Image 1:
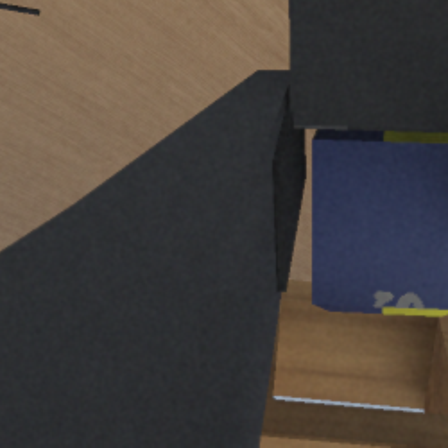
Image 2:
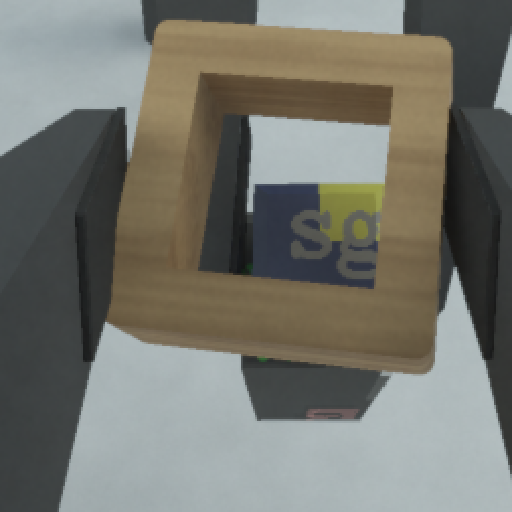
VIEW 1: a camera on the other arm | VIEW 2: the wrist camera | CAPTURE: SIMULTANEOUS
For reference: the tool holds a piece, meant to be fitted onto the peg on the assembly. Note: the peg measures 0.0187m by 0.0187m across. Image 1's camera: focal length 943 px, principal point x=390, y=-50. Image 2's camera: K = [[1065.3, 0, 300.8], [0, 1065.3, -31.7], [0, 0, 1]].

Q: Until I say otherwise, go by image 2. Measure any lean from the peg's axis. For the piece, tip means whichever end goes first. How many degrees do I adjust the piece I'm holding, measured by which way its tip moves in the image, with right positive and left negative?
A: -8°

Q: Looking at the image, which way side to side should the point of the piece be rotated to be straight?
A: Left

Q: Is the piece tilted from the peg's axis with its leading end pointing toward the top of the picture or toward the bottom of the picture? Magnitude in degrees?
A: 0°

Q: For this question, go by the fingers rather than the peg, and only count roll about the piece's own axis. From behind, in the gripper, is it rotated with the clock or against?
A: with

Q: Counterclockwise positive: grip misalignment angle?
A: -8°

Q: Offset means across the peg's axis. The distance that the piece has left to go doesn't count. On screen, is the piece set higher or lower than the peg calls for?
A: higher

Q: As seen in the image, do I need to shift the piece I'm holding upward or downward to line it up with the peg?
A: downward

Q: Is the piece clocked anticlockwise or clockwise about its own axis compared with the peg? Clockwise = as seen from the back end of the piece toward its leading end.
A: Clockwise

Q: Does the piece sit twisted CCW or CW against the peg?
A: It sits twisted 8° CW.
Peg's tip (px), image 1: x=389, y=287
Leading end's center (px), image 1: x=363, y=353
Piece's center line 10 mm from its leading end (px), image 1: x=353, y=420
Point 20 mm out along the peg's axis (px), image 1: x=388, y=421
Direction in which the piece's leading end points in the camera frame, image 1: [0.14, -0.98, -0.14]
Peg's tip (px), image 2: x=322, y=248
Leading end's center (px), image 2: x=299, y=208
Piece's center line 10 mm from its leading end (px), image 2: x=288, y=187
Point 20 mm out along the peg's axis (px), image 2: x=327, y=208
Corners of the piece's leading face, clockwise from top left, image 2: x=184, y=64, x=453, y=83, x=433, y=377, x=133, y=342
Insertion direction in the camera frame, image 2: [-0.01, 0.46, 0.89]
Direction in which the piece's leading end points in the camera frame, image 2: [0.12, 0.45, 0.88]
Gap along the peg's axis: 8.0 mm
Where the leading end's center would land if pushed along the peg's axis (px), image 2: x=298, y=223
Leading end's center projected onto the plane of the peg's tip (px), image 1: x=364, y=297

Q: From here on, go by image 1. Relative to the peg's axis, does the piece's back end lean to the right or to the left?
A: Left
